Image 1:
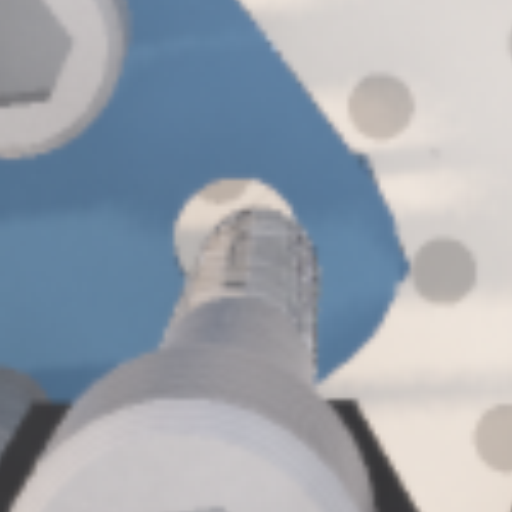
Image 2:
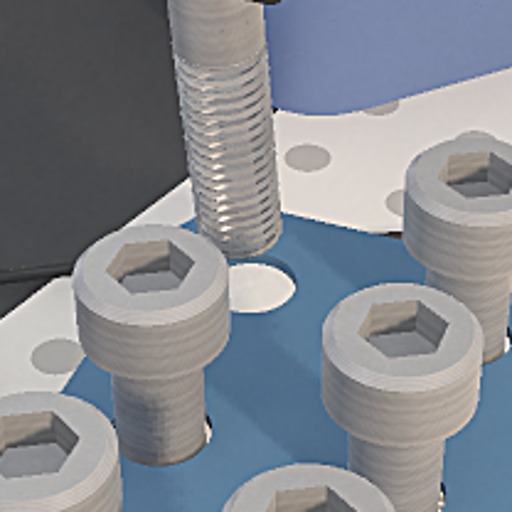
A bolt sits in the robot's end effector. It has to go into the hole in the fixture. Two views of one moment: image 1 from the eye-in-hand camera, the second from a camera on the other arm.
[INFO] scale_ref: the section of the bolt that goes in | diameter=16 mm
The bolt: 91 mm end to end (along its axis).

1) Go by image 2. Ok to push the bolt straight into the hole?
No. Swing the bolt's back end 4 degrees right and 7 degrees away from the camera, pivoting on its tip. Move the bolt 2 mm right and 2 mm toward the camera. Then slide it straight in.
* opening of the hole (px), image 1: (236, 242)
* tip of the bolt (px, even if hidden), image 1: (259, 267)
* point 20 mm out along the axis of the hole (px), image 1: (236, 297)
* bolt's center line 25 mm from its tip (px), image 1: (247, 320)
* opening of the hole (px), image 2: (250, 282)
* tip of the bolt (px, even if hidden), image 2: (240, 231)
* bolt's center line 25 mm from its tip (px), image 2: (229, 132)
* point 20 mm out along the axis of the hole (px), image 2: (248, 198)
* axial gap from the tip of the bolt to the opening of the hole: 10 mm
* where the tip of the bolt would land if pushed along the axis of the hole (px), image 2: (241, 274)
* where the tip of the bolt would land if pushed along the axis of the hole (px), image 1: (257, 240)

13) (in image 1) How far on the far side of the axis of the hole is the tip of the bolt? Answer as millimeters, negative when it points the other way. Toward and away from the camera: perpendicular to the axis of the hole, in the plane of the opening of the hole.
0
